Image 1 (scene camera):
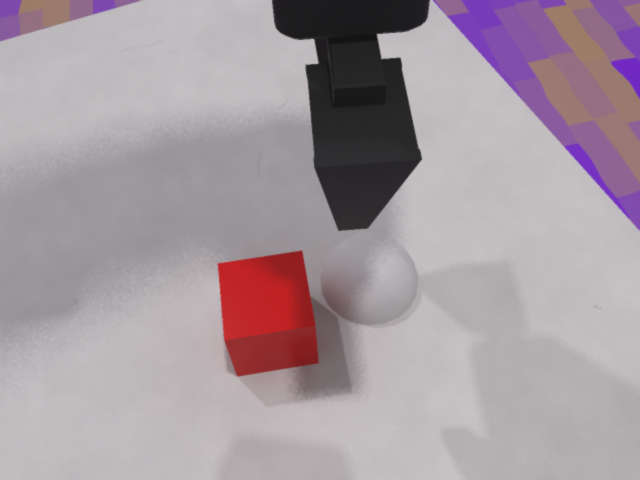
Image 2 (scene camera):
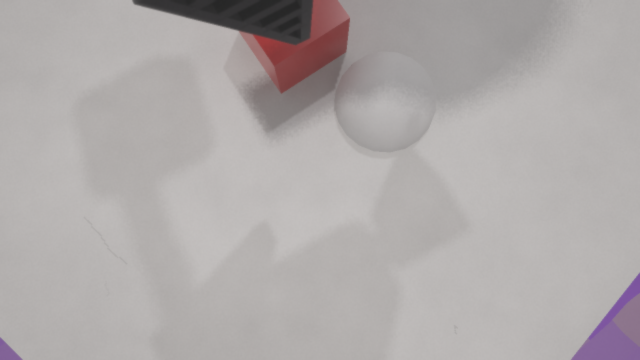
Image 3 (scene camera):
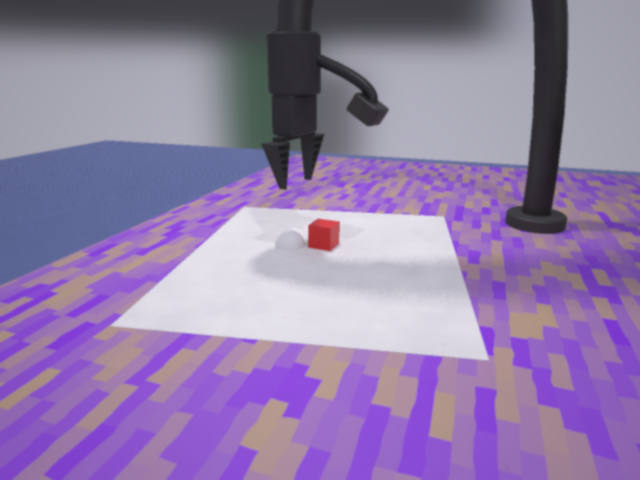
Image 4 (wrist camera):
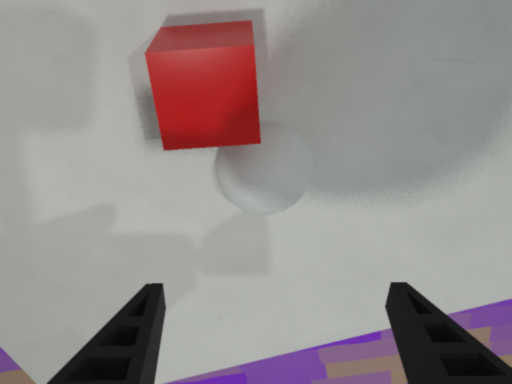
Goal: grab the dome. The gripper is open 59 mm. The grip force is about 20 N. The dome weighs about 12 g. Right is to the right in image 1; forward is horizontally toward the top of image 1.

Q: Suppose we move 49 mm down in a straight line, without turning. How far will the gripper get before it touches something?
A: All the way
